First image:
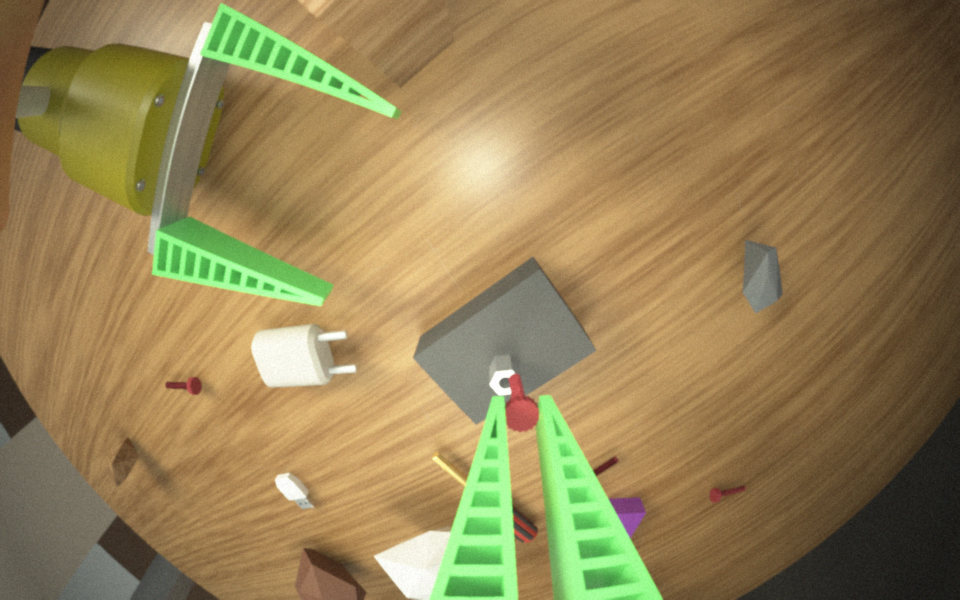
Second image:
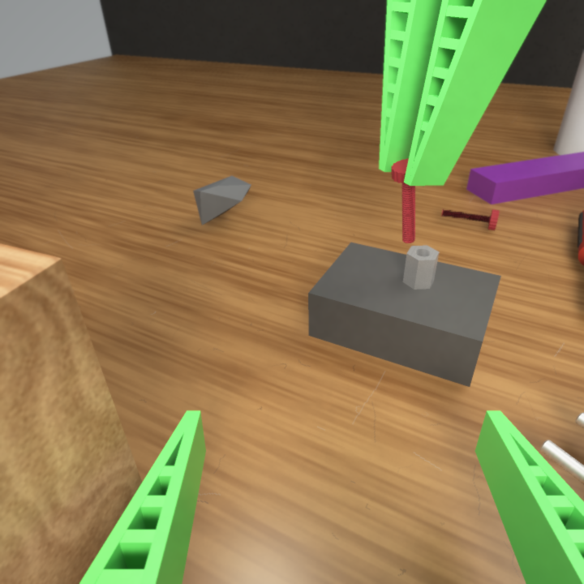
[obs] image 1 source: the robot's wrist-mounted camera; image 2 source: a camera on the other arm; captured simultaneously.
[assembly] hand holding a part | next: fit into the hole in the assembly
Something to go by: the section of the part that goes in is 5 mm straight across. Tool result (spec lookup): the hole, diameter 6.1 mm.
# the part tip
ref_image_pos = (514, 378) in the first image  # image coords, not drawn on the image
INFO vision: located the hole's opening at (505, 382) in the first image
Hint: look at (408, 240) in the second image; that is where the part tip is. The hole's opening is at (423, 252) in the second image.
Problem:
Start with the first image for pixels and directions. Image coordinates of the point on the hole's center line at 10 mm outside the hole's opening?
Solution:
(506, 396)
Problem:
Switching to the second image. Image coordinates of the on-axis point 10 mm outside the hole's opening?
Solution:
(426, 230)
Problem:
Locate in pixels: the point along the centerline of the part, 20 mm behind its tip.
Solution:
(408, 195)
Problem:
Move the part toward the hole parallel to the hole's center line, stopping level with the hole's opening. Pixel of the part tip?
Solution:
(407, 252)
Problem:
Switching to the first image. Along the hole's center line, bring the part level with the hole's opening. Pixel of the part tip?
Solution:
(513, 371)
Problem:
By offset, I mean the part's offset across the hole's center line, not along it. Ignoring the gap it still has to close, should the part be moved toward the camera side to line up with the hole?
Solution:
No
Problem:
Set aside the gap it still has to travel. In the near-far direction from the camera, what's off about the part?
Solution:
It's too near the camera.
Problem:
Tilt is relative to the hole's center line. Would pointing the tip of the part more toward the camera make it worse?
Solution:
No
